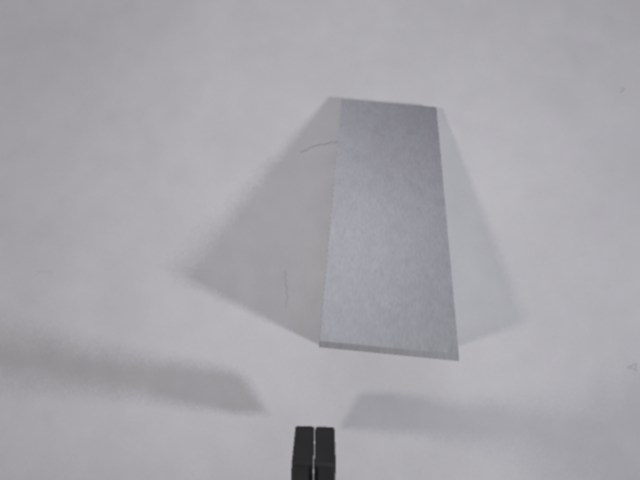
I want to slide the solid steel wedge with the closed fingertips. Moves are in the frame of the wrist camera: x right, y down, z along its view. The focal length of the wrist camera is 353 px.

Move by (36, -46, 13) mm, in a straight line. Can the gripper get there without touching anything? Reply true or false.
false
